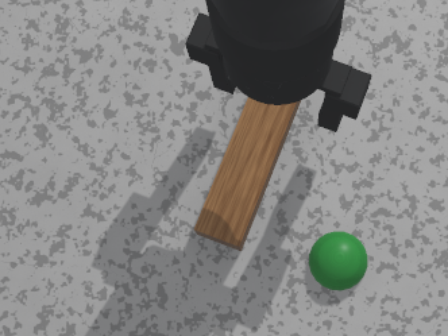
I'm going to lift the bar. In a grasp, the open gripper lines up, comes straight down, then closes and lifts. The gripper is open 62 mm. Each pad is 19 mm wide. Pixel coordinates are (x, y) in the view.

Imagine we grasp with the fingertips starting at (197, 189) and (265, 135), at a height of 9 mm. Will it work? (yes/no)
no
